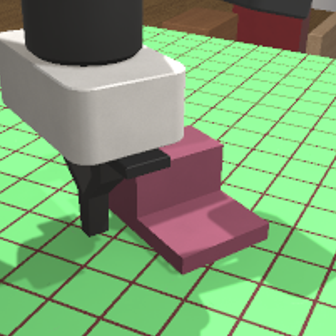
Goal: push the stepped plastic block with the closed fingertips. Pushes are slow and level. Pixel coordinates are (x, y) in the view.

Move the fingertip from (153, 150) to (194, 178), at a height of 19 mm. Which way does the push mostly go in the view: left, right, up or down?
right

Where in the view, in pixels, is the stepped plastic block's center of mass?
(174, 189)

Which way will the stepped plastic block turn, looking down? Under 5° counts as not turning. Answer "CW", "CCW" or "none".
CW
